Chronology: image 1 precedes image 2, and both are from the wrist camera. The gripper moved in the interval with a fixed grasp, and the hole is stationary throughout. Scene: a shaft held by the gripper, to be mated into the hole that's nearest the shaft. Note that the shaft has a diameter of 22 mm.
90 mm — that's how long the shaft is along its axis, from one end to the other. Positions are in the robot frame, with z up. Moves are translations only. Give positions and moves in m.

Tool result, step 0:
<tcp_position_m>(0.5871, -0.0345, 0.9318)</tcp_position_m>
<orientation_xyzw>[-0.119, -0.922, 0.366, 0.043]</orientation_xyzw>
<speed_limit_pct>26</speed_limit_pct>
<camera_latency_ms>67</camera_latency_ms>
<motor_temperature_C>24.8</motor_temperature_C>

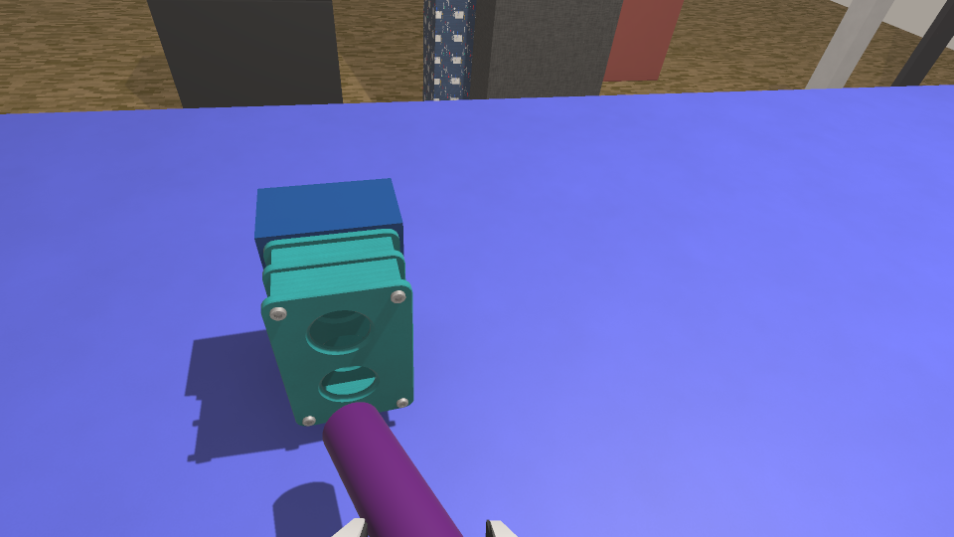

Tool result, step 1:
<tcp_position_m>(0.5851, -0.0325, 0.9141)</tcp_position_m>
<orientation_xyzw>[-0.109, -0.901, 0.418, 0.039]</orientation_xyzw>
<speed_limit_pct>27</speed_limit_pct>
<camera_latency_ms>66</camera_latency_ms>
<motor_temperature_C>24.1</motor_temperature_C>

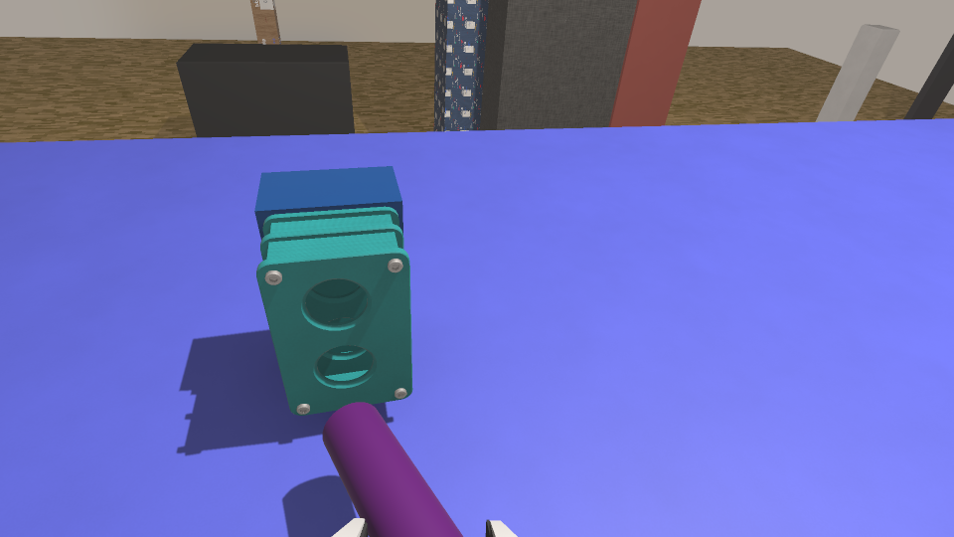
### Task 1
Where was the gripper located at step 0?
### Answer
(0.5871, -0.0345, 0.9318)
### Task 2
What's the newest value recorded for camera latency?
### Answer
66 ms
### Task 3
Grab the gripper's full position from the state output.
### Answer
(0.5851, -0.0325, 0.9141)
